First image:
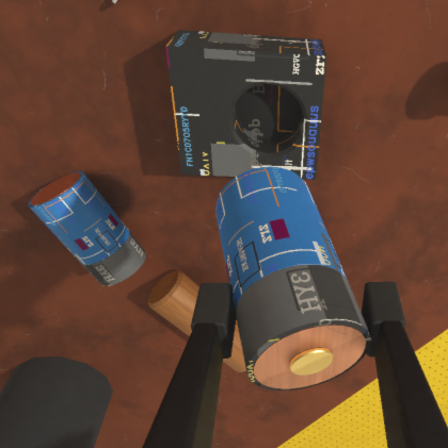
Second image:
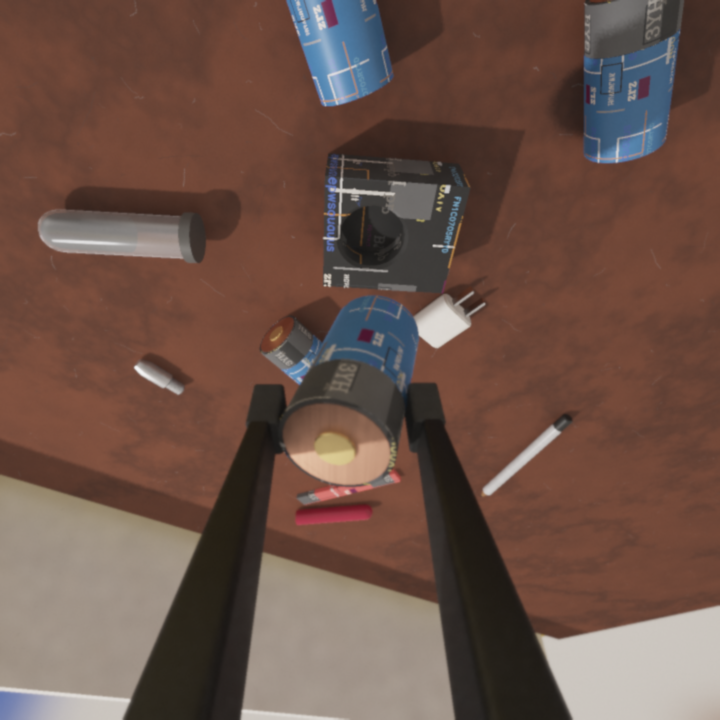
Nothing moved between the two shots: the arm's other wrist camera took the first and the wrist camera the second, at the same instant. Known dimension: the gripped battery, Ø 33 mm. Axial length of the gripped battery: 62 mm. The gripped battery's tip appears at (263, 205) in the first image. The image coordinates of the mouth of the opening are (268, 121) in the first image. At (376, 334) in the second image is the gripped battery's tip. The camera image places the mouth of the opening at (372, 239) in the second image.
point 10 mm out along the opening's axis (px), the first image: (267, 129)
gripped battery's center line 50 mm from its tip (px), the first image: (300, 324)
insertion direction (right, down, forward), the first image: [-0.06, -0.62, 0.78]
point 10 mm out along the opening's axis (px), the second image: (372, 248)
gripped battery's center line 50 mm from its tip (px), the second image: (345, 419)
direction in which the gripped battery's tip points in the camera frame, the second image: [0.21, -0.55, 0.81]
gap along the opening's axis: 75.6 mm
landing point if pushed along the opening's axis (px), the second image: (371, 238)
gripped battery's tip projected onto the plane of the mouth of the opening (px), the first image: (268, 121)

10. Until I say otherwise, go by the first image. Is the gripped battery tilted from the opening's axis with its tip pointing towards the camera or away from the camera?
towards

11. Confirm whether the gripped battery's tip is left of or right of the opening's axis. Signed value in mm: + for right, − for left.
0.2

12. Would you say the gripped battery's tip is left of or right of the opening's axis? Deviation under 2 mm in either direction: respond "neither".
neither

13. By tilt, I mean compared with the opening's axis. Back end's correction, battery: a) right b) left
b

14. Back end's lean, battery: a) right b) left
a
